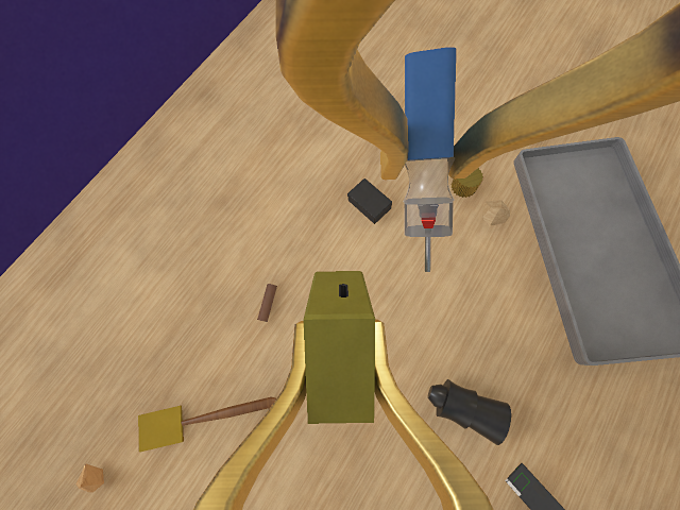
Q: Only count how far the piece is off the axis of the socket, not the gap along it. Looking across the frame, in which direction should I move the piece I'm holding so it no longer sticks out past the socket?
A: To the left.

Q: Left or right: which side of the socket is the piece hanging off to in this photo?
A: right

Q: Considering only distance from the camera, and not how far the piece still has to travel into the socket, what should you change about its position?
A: Move it closer to the camera

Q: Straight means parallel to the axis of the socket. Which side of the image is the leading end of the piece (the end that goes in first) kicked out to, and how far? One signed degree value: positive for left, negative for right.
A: -2°

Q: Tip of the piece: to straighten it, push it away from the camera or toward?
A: Toward

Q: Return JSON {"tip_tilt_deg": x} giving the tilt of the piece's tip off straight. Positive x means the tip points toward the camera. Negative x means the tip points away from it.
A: {"tip_tilt_deg": -2}

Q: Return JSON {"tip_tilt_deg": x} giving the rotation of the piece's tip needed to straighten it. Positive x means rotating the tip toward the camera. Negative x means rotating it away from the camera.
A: {"tip_tilt_deg": 2}
